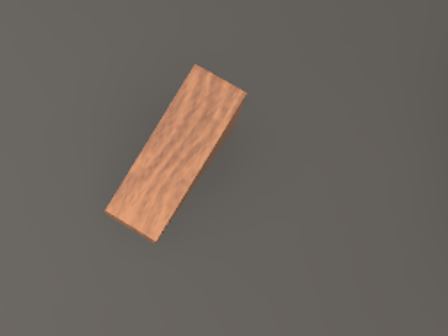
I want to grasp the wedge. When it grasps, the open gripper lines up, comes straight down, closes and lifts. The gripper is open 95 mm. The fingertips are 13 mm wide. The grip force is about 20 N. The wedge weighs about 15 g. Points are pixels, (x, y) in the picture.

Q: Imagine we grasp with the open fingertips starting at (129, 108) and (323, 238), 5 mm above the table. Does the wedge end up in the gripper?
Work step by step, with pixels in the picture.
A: Way in: clear.
The fingers overlap it by 19 mm from their tips.
Width at the pads: 24 mm
Once gripped, the pads press on it head-on.
Weight: about 15 g
Center of mass: (184, 142), 1 mm horizontally from the middle of where it's gripped
The pads can hold that.
Answer: Yes.
